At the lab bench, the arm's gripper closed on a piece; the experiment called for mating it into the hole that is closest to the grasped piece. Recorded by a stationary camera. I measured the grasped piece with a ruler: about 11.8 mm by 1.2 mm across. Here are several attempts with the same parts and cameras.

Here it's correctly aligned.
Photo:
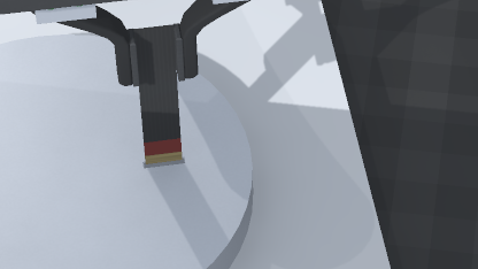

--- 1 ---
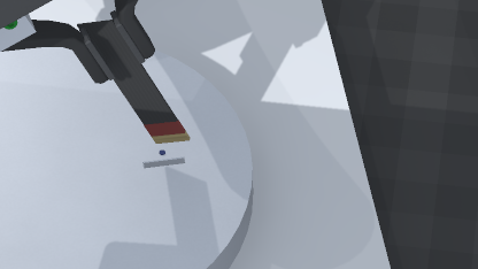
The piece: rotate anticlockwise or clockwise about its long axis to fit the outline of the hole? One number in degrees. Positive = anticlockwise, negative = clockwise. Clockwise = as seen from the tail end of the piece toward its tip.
19

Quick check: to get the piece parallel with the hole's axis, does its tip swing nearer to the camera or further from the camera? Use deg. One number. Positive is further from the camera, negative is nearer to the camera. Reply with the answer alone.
-2

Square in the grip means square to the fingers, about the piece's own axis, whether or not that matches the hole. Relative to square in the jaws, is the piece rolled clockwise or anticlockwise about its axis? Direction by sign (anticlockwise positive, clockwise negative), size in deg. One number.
-30

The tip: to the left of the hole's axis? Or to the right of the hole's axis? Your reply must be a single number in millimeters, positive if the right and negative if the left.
3

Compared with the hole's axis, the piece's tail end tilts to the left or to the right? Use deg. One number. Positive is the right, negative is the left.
-20

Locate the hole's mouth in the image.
(163, 162)

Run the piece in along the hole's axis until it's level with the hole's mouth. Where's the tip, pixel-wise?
(174, 155)

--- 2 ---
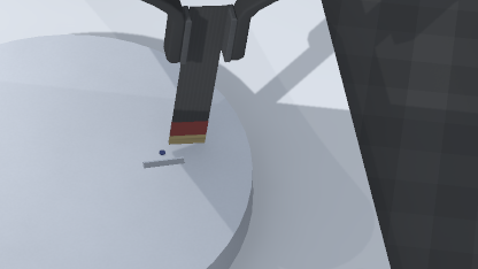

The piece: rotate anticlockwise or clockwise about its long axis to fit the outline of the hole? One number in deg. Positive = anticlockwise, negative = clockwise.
-3

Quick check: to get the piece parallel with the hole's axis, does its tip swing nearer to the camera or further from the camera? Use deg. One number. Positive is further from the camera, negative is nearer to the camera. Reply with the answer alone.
1

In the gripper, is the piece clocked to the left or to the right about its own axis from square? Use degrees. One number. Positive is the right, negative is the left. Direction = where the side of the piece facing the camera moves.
0

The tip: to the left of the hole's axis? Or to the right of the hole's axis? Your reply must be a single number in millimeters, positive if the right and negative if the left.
8

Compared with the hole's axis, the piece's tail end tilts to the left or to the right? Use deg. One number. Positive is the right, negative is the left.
9

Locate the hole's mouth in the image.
(163, 162)

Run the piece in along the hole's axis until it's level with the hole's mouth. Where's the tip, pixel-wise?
(186, 144)
